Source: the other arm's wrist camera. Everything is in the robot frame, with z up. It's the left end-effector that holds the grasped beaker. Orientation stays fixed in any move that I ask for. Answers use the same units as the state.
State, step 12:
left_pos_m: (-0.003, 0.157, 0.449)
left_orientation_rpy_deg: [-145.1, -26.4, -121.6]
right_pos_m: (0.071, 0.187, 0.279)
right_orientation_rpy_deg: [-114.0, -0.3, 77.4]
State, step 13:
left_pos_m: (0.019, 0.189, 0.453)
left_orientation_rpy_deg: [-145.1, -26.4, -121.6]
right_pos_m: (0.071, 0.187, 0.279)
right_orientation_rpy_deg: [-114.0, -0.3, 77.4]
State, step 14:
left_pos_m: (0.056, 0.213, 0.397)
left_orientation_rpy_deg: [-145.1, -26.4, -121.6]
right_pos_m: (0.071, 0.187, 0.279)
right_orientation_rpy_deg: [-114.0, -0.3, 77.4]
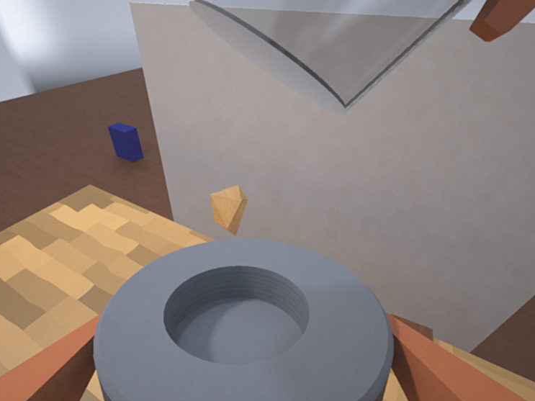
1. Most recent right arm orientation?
[-114.0, -0.3, 77.4]
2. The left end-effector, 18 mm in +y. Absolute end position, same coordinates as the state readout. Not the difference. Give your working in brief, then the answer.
Now at (0.056, 0.213, 0.397)
Move by (0.000, 0.018, 0.000)
x: 0.056 + 0.000 = 0.056
y: 0.213 + 0.018 = 0.231
z: 0.397 + 0.000 = 0.397
Final answer: (0.056, 0.231, 0.397)
